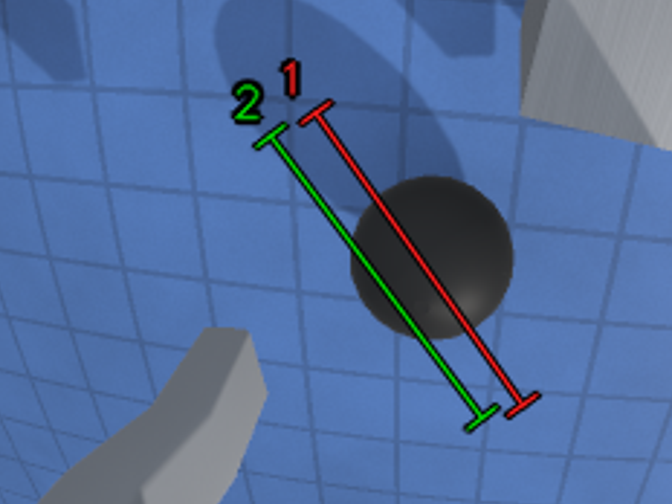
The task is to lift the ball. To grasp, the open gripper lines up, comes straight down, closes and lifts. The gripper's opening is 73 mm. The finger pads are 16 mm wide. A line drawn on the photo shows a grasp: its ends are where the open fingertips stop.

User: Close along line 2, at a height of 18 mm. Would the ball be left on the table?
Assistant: No
